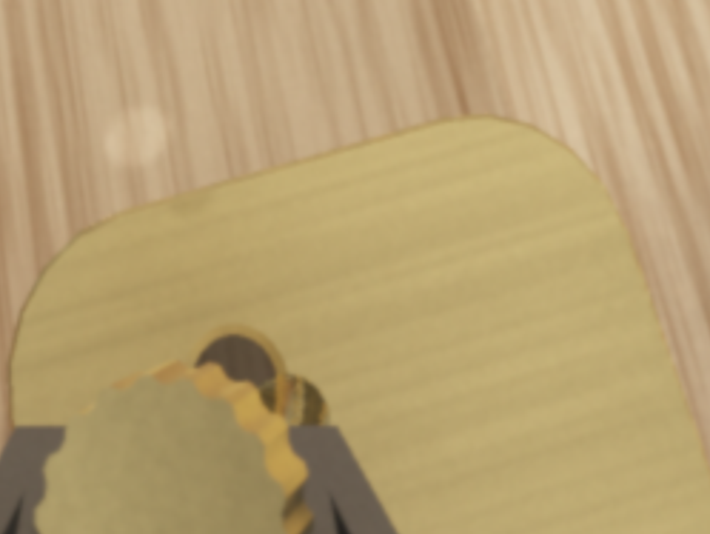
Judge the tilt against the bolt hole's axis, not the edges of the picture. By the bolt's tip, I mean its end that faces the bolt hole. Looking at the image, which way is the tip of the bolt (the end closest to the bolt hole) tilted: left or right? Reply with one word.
right

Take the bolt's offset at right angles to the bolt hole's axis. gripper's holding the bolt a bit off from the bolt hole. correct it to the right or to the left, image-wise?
to the left

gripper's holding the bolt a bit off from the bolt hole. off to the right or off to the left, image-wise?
to the right

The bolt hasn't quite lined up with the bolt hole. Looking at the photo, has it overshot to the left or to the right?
It has overshot to the right.
